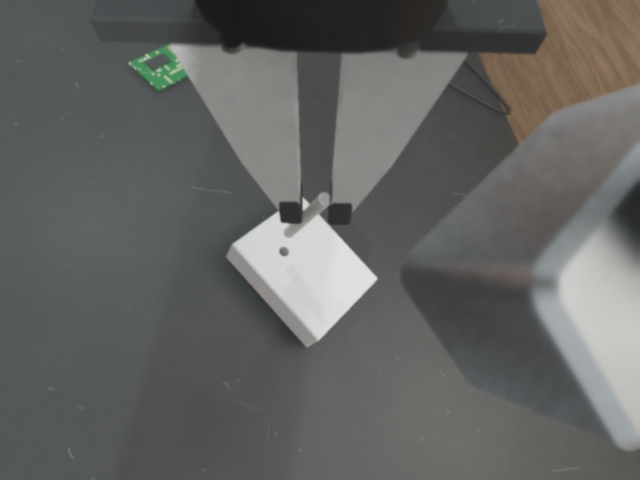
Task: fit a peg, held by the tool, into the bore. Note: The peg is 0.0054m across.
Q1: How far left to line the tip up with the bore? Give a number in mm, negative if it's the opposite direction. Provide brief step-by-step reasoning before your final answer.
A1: Tip at (288, 232), bore at (284, 251)
Gap along the axis ≈ 21.7 mm
Pushed straight in, it lands at (275, 250)
Its miss has a component of 8.4 px left
Scale that way ≈ 1.87 px/mm
Offset = 8.4 / 1.87 = 4.5 mm
So: -4.5

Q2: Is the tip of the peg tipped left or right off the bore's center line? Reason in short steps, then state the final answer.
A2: Tip at (288, 232)
30 mm back along its center line: (312, 210)
If it were straight, that would be at (310, 202)
The difference has a component of 2.2 px right
At about 2.31 px/mm, that's 2.2 / 2.31 = 1.0 mm
Its upper end leans asin(1.0 / 30) = 2° that way, so its tip points left
So: left

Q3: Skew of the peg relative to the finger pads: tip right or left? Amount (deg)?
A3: left, 22°

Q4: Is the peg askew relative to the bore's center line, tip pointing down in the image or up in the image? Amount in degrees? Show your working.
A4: Tip at (288, 232)
30 mm back along its center line: (312, 210)
If it were straight, that would be at (310, 202)
The difference has a component of 7.9 px down in the image
At about 2.08 px/mm, that's 7.9 / 2.08 = 3.8 mm
Its upper end leans asin(3.8 / 30) = 7° that way, so its tip points up in the image
So: up, 7°
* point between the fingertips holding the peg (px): (315, 214)
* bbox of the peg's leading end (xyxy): [283, 227, 294, 238]
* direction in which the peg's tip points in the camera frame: [-0.40, 0.29, 0.87]
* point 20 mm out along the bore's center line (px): (296, 235)
